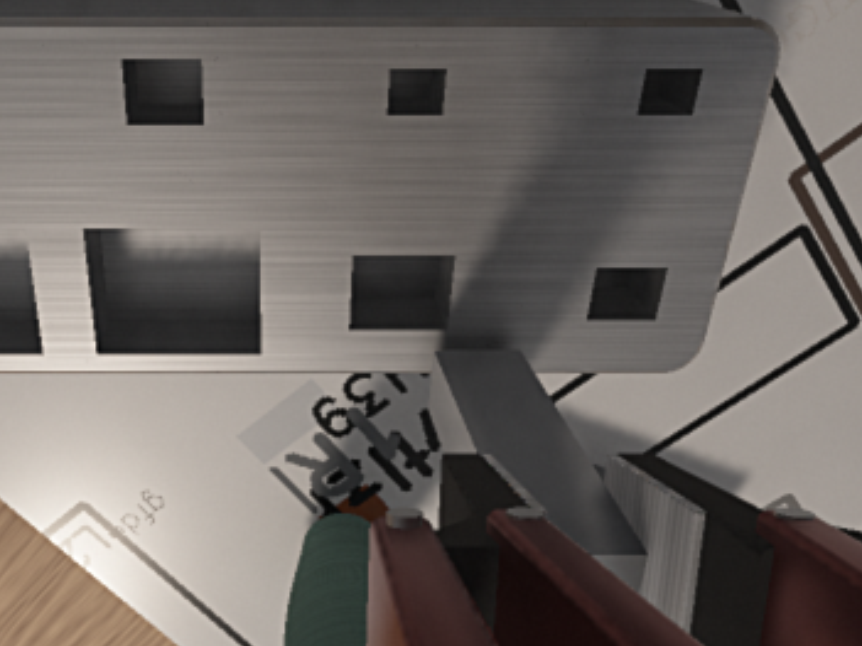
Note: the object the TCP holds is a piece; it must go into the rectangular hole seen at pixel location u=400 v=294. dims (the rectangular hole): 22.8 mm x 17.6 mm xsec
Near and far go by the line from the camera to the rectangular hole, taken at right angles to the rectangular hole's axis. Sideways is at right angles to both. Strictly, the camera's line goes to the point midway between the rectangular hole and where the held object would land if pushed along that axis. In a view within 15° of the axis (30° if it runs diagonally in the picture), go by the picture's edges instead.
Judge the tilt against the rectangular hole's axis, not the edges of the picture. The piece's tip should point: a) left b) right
b
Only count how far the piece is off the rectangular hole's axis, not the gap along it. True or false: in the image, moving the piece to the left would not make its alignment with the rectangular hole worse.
True
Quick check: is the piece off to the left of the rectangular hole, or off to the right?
It's off to the right.
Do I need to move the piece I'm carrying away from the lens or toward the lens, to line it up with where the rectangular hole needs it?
I need to move it toward the lens.
